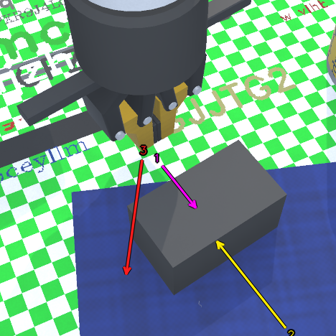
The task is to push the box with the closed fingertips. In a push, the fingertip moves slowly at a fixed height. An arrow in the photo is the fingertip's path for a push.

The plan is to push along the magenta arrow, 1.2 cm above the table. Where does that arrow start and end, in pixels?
From (162, 166) to (195, 207)

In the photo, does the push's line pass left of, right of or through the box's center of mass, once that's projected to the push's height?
Through it

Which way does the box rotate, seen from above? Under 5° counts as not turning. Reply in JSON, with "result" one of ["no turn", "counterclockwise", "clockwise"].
{"result": "no turn"}
